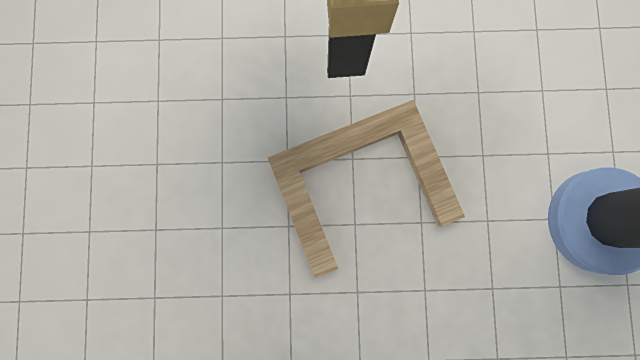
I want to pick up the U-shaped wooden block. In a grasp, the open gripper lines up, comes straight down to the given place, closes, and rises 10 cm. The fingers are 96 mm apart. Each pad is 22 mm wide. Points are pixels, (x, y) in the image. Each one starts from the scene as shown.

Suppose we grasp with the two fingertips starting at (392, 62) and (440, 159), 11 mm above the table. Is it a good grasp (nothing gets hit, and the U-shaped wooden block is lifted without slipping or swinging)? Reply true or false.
false

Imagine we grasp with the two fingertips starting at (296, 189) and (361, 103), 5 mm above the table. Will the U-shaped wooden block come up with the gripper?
No

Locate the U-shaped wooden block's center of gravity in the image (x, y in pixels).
(358, 173)

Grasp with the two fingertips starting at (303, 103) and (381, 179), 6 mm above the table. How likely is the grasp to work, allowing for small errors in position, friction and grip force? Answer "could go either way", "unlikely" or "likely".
likely

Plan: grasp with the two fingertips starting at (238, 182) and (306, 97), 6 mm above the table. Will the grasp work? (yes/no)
no

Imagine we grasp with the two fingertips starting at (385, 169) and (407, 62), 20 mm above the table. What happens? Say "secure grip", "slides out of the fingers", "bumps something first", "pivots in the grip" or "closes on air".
closes on air
